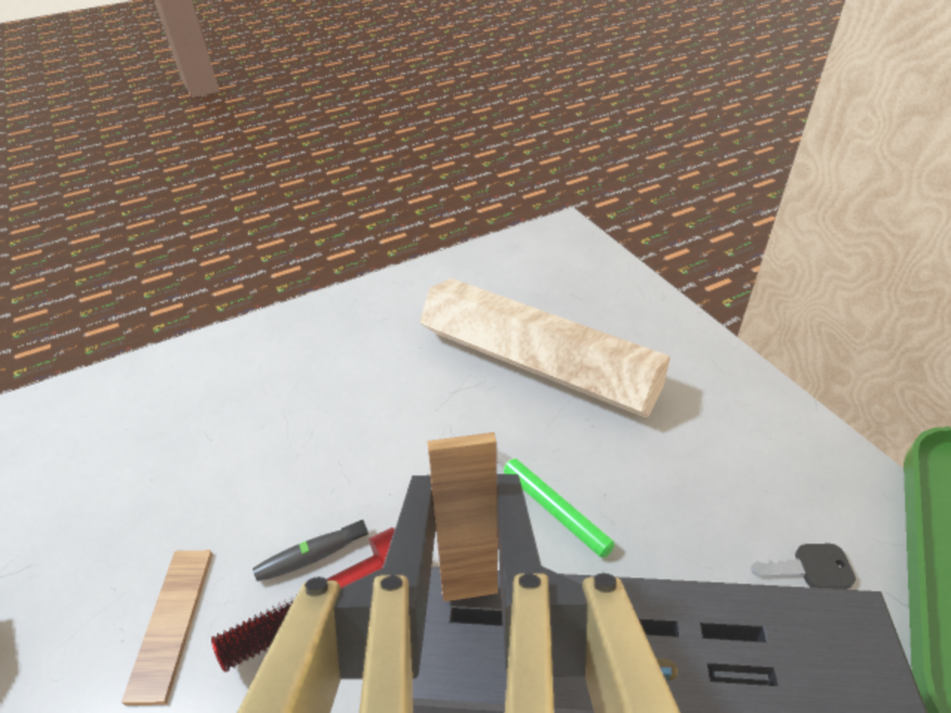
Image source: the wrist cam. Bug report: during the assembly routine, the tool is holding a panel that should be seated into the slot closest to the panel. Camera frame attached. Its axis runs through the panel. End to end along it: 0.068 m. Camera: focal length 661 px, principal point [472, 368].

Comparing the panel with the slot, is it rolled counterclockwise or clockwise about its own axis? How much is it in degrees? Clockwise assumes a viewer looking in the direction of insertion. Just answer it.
14° counterclockwise
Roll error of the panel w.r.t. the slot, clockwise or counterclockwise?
Counterclockwise
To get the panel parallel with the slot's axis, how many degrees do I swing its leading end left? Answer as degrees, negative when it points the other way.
-1
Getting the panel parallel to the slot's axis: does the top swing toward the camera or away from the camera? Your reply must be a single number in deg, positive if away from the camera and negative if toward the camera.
-5
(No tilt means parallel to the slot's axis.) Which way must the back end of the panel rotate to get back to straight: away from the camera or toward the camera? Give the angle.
Toward the camera, 5°
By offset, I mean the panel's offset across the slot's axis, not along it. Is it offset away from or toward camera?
Away
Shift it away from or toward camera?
Toward
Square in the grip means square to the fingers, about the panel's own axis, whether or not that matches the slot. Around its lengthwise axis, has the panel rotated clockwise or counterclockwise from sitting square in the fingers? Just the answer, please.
Counterclockwise
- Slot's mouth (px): [480, 616]
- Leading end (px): [469, 592]
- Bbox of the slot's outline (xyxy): [450, 607, 510, 625]
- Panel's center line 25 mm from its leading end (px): [467, 544]
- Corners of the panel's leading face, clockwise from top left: [442, 592], [495, 583], [497, 593], [443, 602]
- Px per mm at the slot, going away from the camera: 3.1
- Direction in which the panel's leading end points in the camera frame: [0.03, 0.78, 0.63]
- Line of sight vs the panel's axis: 32°
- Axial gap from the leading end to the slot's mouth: 2.2 mm
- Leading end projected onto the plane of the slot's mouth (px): [470, 596]
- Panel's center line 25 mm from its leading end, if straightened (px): [466, 551]
